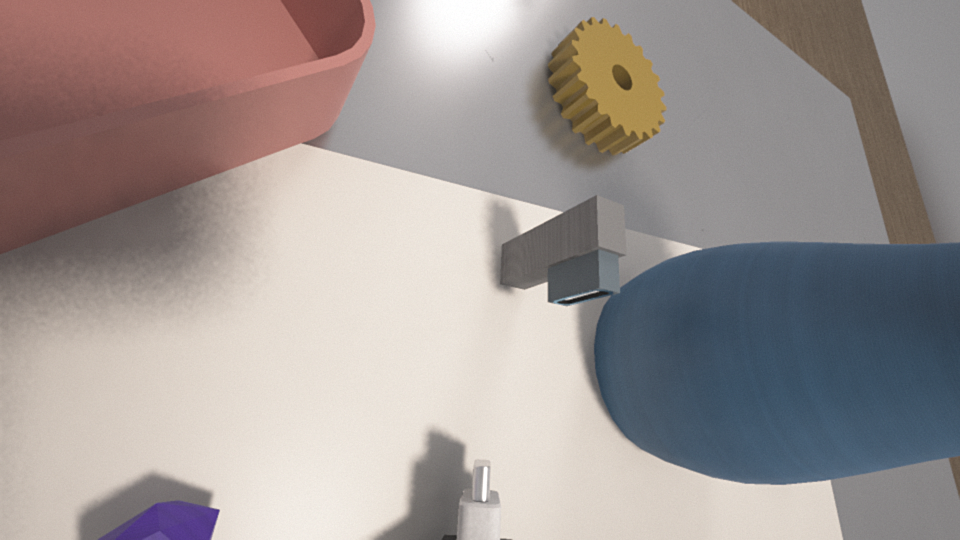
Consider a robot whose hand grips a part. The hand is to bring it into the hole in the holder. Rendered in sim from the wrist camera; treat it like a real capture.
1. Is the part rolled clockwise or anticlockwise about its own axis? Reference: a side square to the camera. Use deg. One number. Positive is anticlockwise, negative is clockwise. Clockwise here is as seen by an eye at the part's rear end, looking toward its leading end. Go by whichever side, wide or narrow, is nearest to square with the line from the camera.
0
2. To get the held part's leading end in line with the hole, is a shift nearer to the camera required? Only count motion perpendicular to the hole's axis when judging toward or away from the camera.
Yes
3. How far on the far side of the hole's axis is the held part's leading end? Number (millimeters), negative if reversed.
+2
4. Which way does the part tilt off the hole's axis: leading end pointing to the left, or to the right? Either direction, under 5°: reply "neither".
neither
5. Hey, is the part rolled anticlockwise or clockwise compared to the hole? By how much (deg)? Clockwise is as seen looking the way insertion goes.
32° anticlockwise
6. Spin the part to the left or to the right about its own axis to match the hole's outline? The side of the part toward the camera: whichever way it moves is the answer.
Right
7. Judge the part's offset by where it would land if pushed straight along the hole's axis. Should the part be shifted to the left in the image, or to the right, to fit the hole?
It should be shifted to the right.
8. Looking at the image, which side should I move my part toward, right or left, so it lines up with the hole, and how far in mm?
Right, 25 mm
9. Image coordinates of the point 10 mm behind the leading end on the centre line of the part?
(480, 507)
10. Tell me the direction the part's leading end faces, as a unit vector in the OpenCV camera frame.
[0.06, -0.95, 0.32]
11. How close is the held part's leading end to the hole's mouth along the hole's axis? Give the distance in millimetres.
42 mm
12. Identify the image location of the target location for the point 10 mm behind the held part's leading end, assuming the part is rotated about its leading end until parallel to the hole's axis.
(480, 507)
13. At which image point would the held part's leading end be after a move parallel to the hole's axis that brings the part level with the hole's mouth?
(490, 298)
